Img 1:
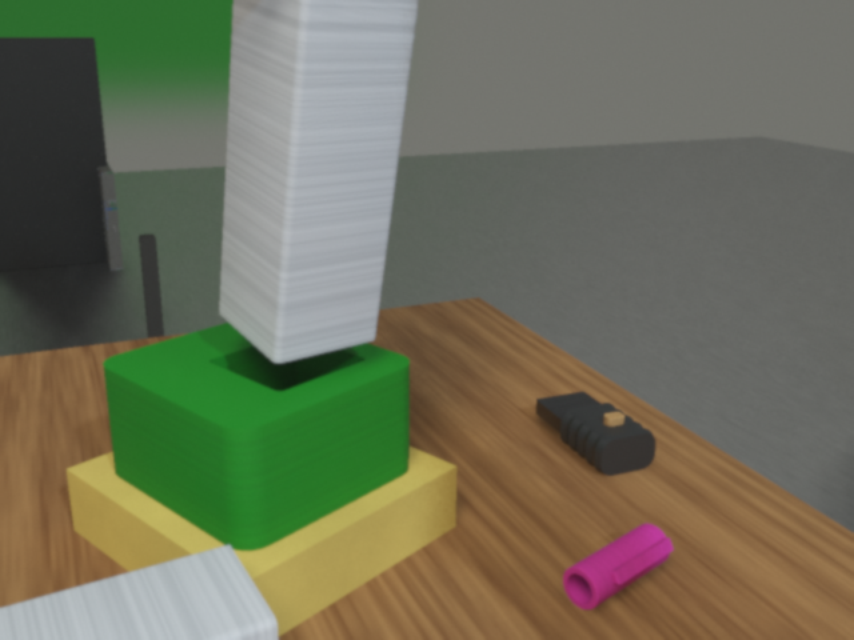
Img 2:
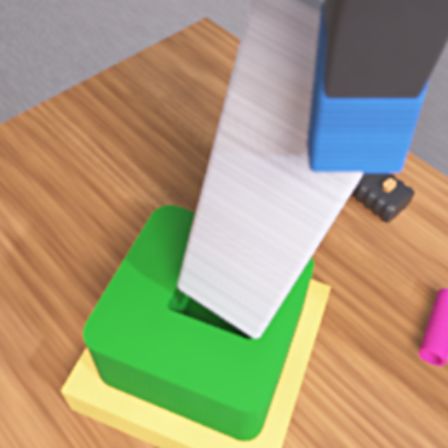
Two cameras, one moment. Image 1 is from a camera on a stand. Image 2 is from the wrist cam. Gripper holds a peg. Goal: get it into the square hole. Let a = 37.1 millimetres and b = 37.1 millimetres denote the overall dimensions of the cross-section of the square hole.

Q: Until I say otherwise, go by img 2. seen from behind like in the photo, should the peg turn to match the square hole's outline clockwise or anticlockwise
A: anticlockwise
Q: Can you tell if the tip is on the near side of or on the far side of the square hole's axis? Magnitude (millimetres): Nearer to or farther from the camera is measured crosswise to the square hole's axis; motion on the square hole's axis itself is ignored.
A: 3.0 mm to the near side
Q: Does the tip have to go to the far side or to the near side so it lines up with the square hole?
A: Far side
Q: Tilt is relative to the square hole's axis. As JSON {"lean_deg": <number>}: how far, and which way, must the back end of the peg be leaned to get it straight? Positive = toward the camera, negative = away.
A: {"lean_deg": -4}
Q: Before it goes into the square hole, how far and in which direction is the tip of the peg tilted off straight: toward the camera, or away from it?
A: 4° away from the camera
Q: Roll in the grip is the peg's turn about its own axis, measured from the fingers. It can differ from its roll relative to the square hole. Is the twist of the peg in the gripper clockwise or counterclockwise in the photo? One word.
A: clockwise
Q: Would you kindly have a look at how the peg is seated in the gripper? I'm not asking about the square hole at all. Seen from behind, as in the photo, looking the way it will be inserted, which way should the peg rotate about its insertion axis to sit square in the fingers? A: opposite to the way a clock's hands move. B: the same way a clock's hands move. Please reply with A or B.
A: A
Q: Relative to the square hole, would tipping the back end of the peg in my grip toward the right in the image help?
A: No
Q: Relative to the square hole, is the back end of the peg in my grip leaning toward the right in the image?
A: Yes
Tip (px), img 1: (297, 325)
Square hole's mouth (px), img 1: (287, 360)
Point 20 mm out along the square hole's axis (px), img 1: (285, 302)
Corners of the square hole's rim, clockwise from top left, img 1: (206, 361), (294, 332), (367, 359), (279, 392)
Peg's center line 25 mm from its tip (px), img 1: (303, 252)
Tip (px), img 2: (240, 275)
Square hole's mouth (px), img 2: (225, 285)
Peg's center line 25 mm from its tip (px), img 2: (253, 245)
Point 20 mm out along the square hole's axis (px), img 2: (226, 260)
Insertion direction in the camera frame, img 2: [-0.04, 0.66, 0.75]
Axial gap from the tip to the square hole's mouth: 13.9 mm
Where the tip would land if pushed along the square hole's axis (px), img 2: (239, 292)
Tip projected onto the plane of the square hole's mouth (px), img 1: (298, 366)
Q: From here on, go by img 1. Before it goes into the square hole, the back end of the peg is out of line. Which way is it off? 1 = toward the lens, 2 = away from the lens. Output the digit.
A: 1
